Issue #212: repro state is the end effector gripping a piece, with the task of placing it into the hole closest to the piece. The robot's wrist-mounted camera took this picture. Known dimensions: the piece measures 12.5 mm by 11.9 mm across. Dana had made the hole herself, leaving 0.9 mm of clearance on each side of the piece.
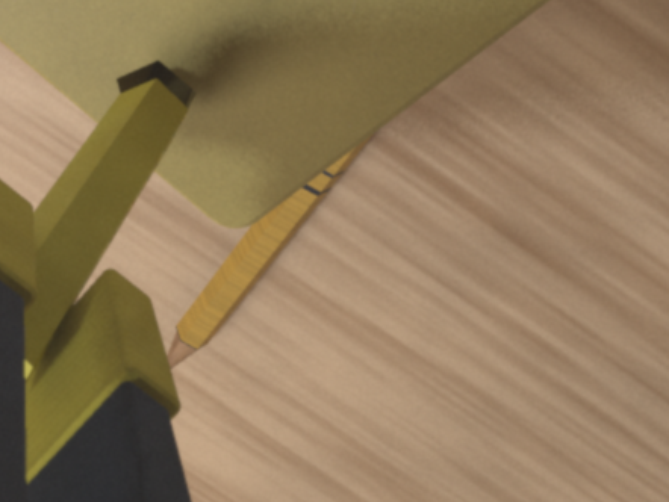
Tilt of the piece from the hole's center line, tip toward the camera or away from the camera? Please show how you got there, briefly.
If it were straight, the piece would be seen about 34° from end-on
It's seen about 31° from end-on
Its back end leans 34 - 31 = 3° toward the camera, so its tip points away from the camera
Answer: away

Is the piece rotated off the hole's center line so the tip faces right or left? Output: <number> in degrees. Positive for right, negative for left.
5

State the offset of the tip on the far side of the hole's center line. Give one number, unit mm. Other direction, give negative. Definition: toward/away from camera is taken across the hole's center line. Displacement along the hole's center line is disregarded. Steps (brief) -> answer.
Tip at (152, 111), hole at (155, 96)
Gap along the axis ≈ 6.8 mm
Pushed straight in, it lands at (160, 92)
Its miss has a component of 6.3 px toward the camera
Scale that way ≈ 4.73 px/mm
Offset = 6.3 / 4.73 = 1.3 mm
Answer: -1.3
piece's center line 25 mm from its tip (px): (107, 180)
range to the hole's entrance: 21.9 cm
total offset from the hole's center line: 1.5 mm
